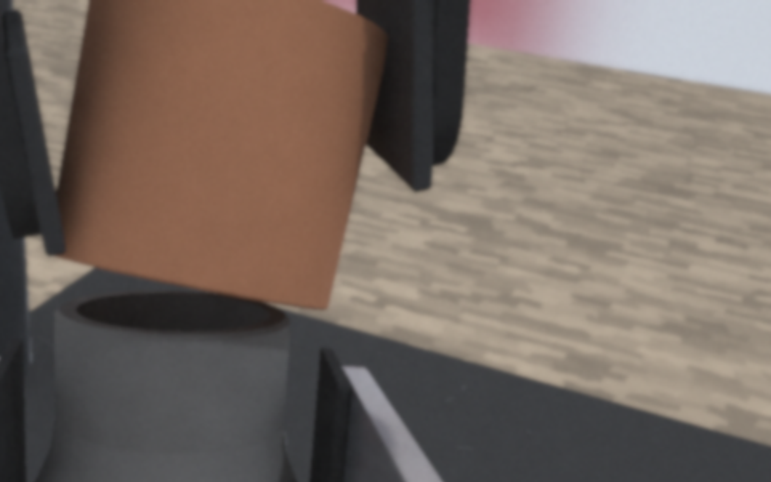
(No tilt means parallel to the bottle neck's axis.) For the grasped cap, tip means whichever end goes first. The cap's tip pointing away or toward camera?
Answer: toward
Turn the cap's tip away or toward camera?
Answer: away
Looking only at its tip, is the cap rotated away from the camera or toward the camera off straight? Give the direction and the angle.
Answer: Toward the camera, 7°
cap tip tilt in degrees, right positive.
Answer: -10
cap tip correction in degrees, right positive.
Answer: 10
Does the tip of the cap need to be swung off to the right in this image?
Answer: Yes.
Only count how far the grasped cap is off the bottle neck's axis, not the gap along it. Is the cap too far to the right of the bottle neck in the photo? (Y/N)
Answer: Y
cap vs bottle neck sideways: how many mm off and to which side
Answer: 1.6 mm, right
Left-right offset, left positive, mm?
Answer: -1.6 mm
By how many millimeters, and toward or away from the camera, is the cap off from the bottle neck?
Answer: 1.7 mm toward the camera.
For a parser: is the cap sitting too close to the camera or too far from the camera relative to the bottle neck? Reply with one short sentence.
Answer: It is too close to the camera.
